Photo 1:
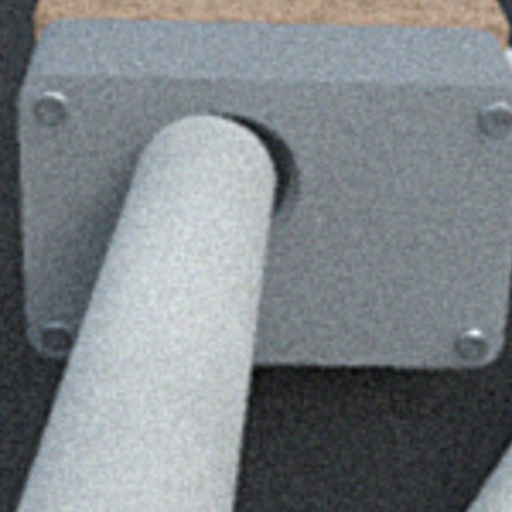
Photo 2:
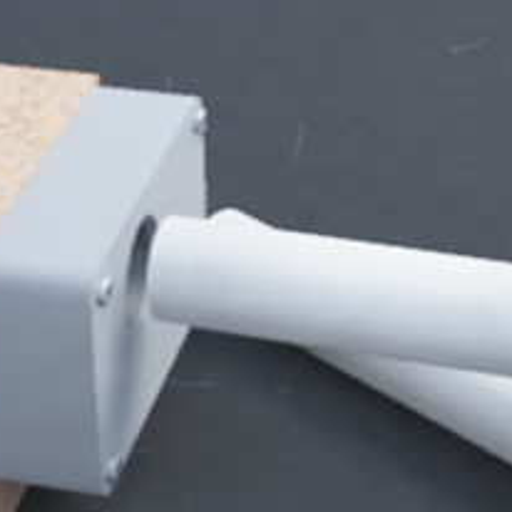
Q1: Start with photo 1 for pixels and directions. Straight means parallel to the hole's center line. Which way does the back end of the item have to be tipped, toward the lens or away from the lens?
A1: Away from the lens
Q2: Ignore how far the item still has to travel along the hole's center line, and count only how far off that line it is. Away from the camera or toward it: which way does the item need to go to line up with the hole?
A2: away
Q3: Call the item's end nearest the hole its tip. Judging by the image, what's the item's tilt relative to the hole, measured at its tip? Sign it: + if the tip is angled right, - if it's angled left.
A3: 5°
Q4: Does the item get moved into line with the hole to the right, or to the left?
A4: right
